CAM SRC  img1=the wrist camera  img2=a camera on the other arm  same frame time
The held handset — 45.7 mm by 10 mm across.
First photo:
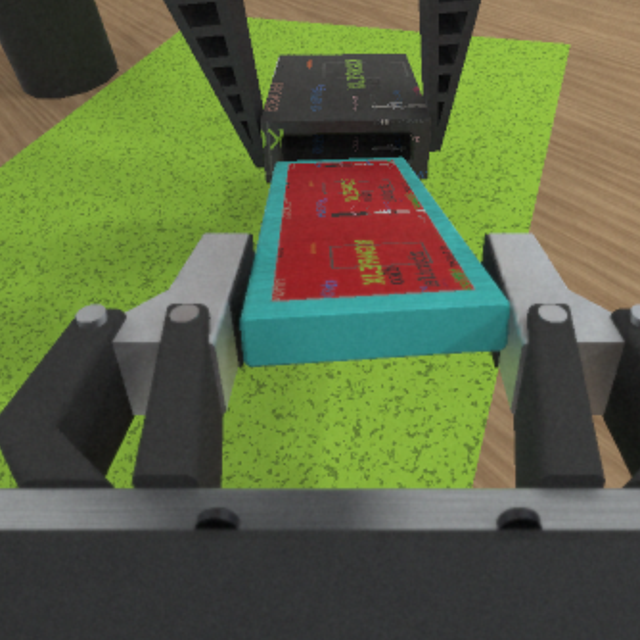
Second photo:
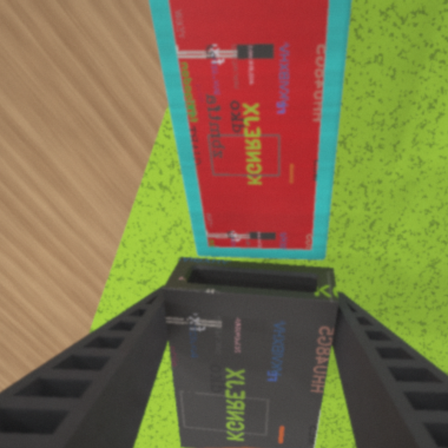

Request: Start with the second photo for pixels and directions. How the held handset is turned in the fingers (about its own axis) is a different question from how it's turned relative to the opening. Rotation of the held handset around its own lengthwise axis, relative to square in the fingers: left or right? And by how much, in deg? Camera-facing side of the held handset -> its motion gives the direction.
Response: 1 degree right

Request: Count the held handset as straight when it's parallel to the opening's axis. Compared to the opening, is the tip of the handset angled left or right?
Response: Right.

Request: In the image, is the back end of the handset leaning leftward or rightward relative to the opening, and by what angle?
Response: Leftward, 4°

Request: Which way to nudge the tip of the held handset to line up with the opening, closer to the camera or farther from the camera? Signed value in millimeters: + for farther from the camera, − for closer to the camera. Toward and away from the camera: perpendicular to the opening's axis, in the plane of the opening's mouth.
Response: -4.4

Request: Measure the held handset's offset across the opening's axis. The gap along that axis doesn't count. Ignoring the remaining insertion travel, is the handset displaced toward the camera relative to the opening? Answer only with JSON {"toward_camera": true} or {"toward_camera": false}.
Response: {"toward_camera": false}

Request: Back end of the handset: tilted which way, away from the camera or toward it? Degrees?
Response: Toward the camera, 12°

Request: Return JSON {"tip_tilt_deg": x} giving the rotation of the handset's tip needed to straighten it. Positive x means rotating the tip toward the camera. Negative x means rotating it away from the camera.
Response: {"tip_tilt_deg": 12}

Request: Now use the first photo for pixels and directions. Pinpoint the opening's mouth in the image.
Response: (346, 150)

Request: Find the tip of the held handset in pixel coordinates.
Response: (340, 172)

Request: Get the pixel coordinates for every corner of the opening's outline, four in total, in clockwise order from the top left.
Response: (280, 136), (411, 134), (410, 163), (282, 165)

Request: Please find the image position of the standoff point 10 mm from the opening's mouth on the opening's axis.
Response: (347, 161)

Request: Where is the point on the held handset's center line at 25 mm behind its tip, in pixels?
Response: (345, 191)

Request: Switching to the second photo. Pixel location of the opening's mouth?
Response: (252, 278)

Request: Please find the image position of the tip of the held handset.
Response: (261, 250)

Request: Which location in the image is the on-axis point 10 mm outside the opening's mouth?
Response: (253, 253)

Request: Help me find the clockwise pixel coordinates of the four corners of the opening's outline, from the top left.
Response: (193, 265), (317, 275), (318, 291), (185, 281)

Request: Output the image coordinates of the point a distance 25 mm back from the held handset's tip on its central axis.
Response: (258, 189)

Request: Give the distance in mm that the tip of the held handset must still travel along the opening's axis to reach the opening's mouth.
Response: 9.0 mm

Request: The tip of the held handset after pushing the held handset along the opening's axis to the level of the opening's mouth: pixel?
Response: (260, 272)

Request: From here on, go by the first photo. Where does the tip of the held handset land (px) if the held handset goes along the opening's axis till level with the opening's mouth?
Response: (340, 162)
